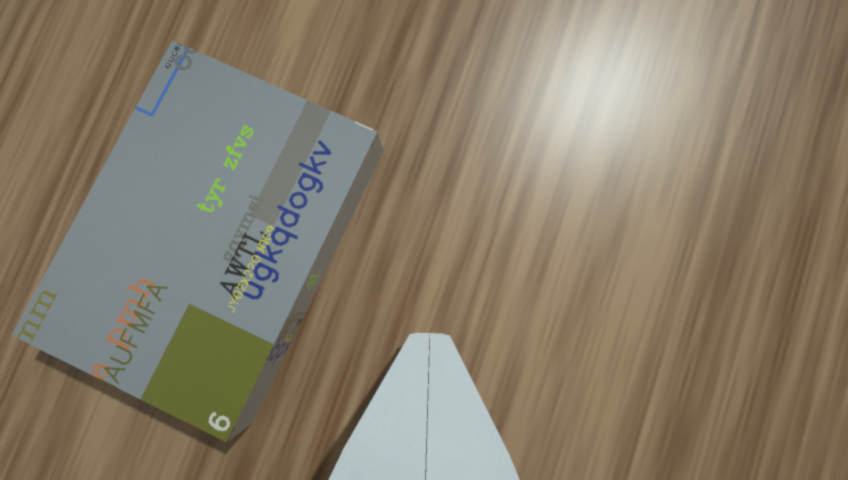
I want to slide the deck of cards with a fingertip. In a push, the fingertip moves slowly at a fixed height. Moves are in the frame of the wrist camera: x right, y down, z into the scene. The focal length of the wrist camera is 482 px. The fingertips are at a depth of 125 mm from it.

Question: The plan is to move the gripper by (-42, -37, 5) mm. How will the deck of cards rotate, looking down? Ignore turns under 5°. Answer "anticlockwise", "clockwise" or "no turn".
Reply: anticlockwise

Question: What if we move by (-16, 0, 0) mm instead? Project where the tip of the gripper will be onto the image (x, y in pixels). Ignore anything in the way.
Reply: (366, 337)
